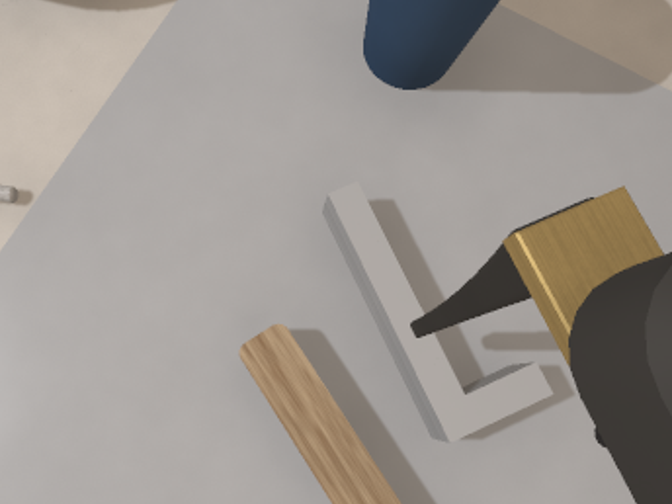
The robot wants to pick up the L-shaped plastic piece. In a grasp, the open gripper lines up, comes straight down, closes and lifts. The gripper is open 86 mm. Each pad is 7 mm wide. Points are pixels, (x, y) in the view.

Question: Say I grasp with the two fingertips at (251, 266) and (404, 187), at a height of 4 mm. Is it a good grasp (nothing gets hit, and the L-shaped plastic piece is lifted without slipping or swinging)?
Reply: Yes
